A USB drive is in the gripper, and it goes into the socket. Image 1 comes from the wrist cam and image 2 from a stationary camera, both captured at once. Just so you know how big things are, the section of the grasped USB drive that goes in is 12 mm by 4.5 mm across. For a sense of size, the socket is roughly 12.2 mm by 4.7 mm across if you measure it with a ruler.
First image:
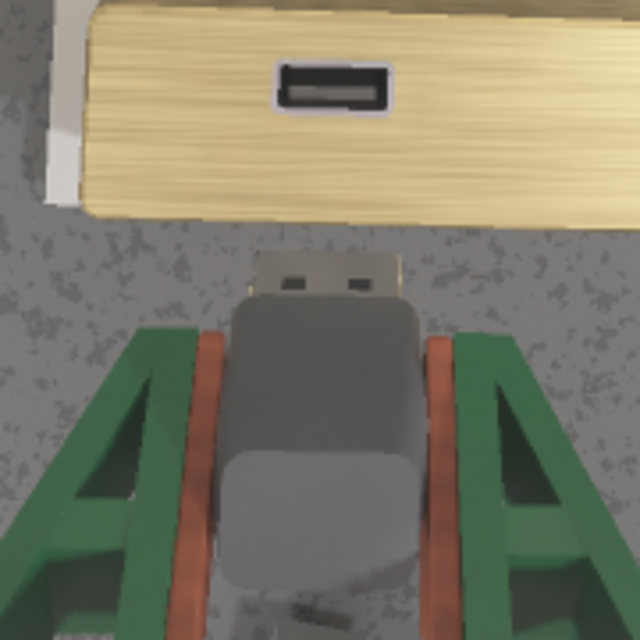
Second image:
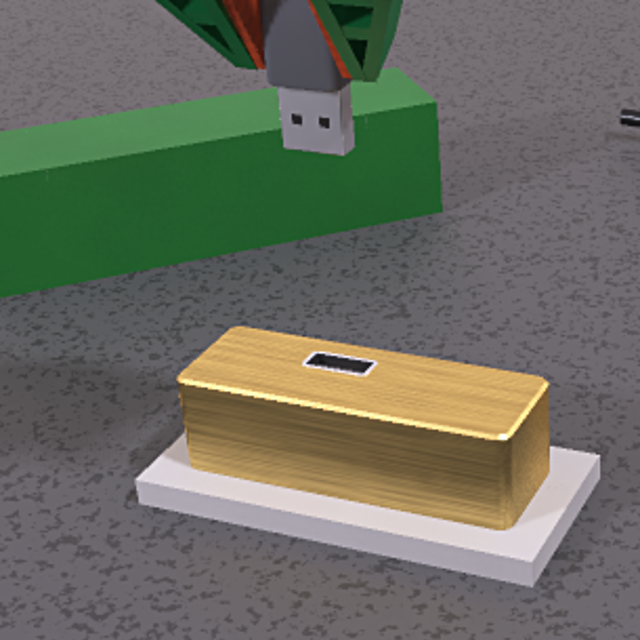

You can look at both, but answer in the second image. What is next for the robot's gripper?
It's lined up and straight, so slide it straight in.
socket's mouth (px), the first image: (333, 87)
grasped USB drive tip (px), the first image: (326, 277)
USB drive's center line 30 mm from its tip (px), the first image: (319, 511)
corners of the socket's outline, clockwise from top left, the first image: (279, 64), (388, 67), (386, 110), (277, 107)
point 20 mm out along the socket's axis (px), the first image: (330, 163)
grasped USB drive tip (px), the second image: (319, 148)
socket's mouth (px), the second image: (339, 363)
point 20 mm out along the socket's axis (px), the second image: (330, 266)
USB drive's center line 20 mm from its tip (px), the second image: (308, 34)
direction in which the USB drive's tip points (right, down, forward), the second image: [0.03, 0.83, 0.56]
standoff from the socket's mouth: 42.7 mm
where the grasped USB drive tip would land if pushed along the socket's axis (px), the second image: (339, 363)
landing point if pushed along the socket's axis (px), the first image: (332, 87)

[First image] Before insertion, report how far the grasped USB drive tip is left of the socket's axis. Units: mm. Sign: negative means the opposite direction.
+0.1

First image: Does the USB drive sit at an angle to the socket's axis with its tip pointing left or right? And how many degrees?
0.0 deg
